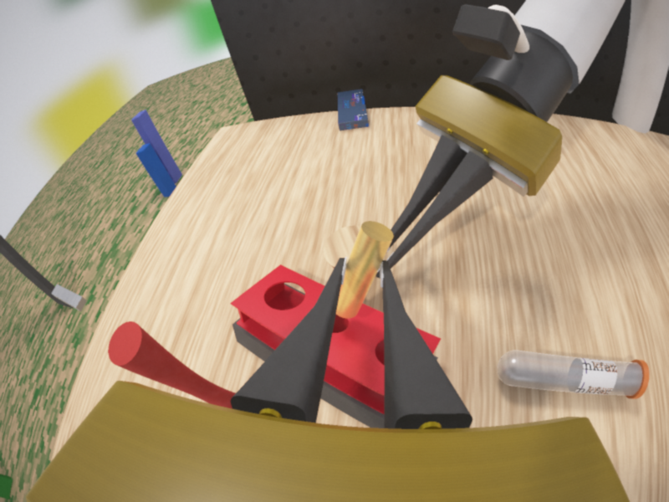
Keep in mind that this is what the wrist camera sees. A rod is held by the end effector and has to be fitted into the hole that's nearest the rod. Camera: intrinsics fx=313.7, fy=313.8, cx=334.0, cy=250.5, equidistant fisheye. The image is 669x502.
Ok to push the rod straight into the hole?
Not yet. Swing the rod's tail end 15° left, pivoting on its leading end. Shift the rod 6.2 mm left and 1.5 mm away from the camera. Then push it straight in.
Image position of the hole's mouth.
(335,321)
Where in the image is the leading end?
(344,307)
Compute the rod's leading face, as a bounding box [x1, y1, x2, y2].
[331, 297, 358, 318]
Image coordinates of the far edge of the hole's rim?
(335,312)
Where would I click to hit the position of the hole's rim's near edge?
(334,332)
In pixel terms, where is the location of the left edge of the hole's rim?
(321,321)
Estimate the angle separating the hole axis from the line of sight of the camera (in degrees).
41°
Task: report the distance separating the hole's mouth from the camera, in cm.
21.2 cm
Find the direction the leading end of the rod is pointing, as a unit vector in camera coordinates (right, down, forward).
[-0.26, 0.76, 0.59]
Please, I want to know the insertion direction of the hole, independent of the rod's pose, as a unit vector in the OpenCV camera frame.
[0.00, 0.81, 0.59]
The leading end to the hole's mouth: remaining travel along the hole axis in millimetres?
15.7 mm
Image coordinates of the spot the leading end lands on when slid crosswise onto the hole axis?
(335,305)
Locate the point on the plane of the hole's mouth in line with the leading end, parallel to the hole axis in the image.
(344,323)
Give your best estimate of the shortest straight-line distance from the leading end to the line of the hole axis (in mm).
6.4 mm
